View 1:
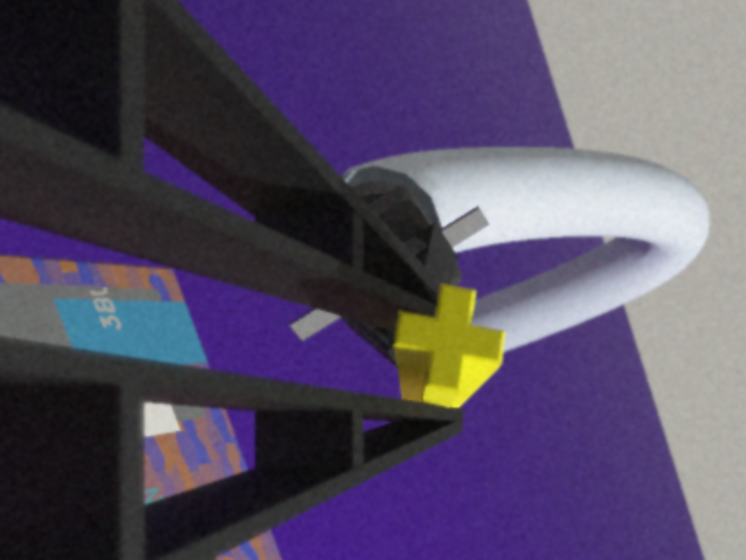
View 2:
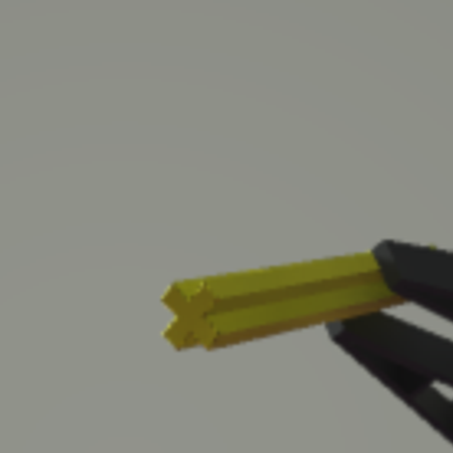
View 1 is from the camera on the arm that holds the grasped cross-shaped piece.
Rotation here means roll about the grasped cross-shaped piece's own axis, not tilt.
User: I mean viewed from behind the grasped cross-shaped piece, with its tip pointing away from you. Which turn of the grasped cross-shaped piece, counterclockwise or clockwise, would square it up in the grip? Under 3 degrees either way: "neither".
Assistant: counterclockwise
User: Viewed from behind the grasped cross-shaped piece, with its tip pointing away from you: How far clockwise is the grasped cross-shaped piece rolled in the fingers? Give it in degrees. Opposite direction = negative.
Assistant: 7.9
